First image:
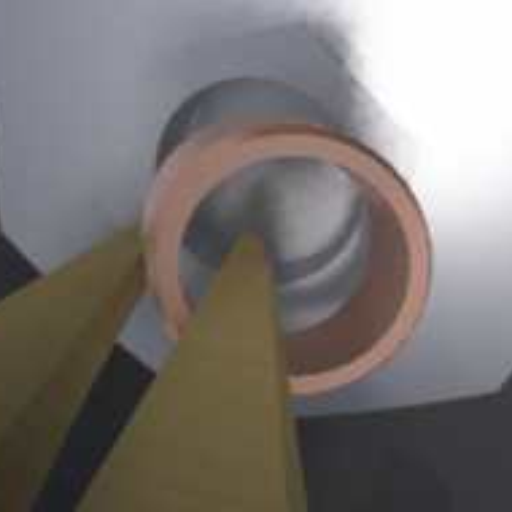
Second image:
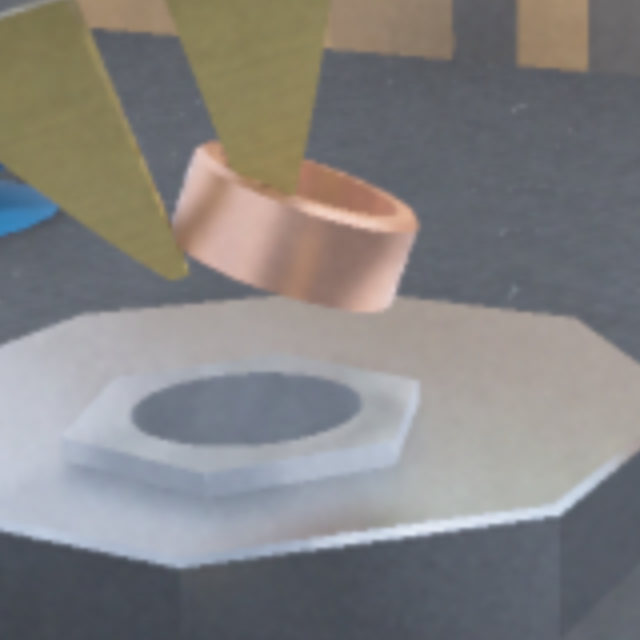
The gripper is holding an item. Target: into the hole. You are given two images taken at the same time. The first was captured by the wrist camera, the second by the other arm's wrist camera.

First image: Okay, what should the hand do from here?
Tilt the item's rear end 21° left, pivoting on its leading end. Shift the item 6.4 mm left and 3.6 mm toward the top of the picture. Then push it straight in.
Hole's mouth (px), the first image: [256, 183]
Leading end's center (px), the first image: [272, 239]
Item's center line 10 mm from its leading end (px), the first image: [290, 260]
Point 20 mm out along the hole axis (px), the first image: [234, 204]
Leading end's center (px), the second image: [281, 265]
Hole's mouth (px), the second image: [247, 407]
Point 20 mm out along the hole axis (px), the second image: [241, 289]
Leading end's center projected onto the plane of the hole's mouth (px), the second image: [287, 411]
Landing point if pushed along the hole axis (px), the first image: [292, 206]
